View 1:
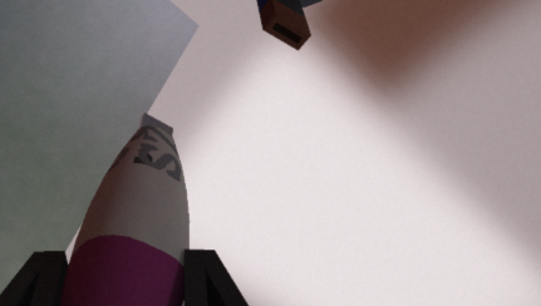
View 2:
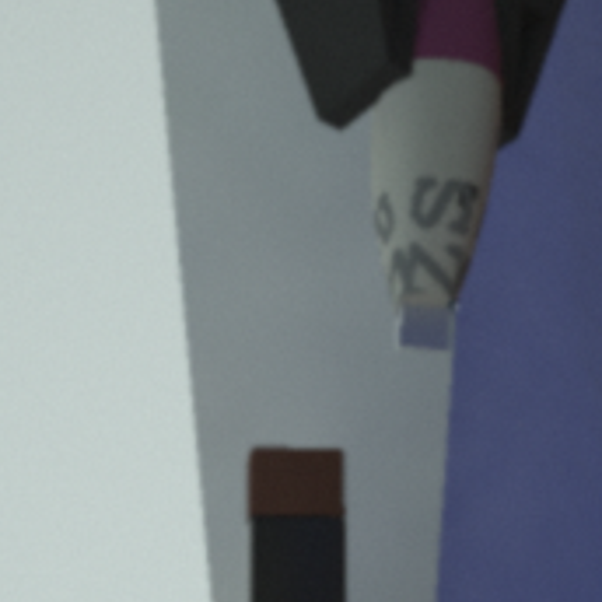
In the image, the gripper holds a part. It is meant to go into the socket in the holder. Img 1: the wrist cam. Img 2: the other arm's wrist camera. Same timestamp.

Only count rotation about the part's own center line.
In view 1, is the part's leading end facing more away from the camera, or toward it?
away

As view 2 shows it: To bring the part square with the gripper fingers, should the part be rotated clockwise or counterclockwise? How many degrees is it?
32° clockwise

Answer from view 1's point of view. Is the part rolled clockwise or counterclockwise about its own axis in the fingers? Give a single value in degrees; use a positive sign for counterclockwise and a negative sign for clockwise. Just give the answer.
-32

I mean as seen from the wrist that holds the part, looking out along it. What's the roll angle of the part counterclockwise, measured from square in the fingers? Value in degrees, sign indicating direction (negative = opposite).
-32
